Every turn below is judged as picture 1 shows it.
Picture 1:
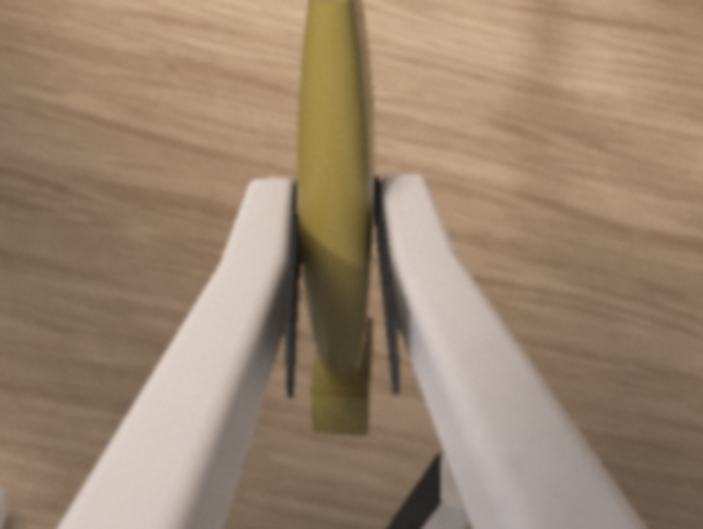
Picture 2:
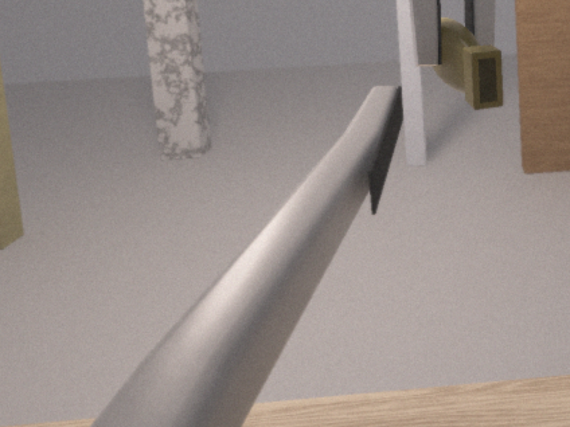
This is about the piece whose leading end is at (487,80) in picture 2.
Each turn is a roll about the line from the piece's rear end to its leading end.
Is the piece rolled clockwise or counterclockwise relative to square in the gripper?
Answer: Clockwise
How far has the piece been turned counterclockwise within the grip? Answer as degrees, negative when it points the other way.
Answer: -5.6
